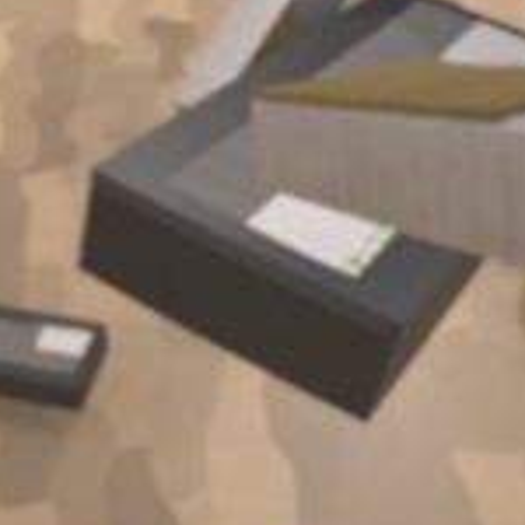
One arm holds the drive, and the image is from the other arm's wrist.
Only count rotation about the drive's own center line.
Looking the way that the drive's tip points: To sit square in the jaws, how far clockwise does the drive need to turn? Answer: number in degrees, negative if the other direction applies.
+12
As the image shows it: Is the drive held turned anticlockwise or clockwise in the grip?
Clockwise
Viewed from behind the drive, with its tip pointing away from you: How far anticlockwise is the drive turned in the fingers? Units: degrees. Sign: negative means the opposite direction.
+12
